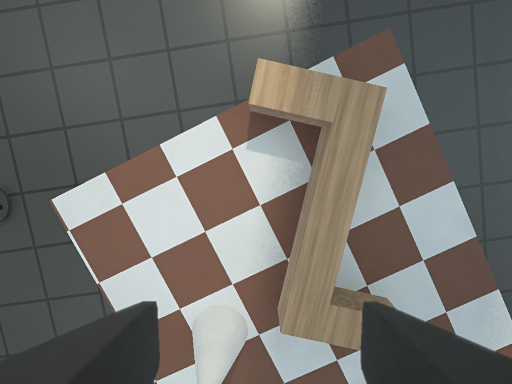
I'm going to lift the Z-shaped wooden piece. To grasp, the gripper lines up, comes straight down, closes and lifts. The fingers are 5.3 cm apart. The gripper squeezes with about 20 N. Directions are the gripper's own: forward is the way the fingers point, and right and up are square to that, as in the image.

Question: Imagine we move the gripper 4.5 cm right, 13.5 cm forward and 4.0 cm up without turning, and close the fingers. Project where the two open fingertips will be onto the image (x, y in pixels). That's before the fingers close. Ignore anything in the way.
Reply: [286, 163] and [364, 163]

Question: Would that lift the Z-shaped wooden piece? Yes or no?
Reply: Yes
